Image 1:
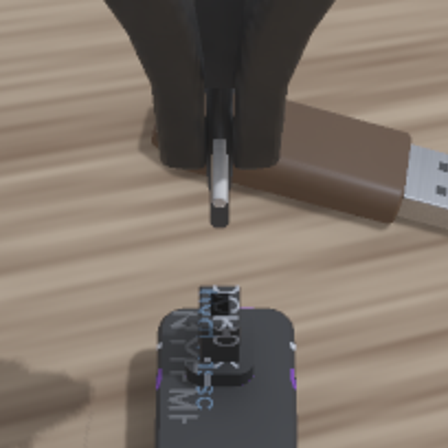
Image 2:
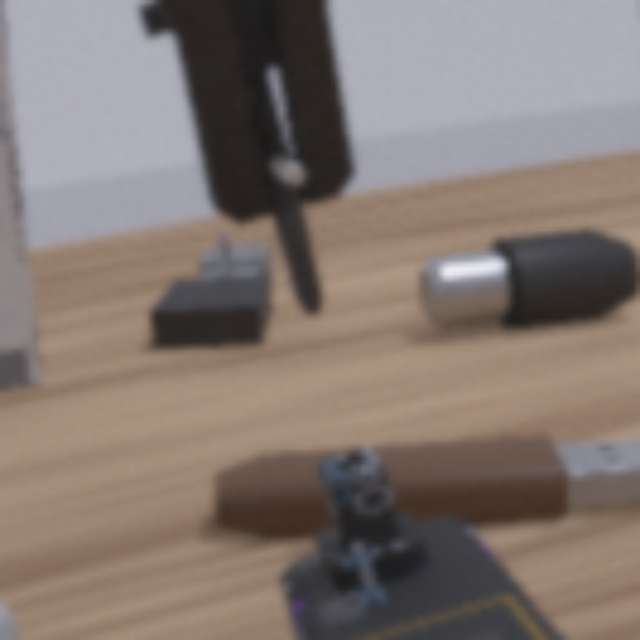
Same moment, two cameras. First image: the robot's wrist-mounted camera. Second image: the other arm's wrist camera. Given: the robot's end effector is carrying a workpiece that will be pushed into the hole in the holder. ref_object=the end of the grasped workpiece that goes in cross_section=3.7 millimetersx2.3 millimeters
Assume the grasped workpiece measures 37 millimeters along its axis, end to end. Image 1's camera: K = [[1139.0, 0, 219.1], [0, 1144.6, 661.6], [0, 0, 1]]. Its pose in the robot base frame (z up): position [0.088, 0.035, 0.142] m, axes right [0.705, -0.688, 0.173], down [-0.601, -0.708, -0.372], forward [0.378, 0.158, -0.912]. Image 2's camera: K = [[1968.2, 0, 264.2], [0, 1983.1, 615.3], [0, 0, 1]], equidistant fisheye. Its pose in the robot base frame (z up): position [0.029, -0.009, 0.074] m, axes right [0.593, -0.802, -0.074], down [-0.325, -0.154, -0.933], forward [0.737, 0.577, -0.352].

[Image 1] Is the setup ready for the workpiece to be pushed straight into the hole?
Yes. It's lined up and straight, so guide it straight in.
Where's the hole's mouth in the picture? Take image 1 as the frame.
[219, 304]
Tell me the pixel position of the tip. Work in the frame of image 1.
[219, 222]
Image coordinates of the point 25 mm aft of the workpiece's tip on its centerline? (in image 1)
[219, 38]
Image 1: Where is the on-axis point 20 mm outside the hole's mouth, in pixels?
[219, 189]
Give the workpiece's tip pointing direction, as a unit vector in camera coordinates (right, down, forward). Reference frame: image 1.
[0.00, 0.38, 0.93]
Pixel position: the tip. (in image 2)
[312, 312]
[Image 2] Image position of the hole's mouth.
[349, 462]
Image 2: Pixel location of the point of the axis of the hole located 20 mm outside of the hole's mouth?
[299, 257]
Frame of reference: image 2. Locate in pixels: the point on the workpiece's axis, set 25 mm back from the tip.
[245, 46]
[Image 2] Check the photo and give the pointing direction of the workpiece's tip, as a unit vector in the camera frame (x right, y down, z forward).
[0.24, 0.90, 0.37]
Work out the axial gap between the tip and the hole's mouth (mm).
14.8 mm
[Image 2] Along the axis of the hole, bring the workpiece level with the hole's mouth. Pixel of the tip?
[349, 462]
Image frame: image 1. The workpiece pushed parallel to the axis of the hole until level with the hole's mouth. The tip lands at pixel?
[219, 304]
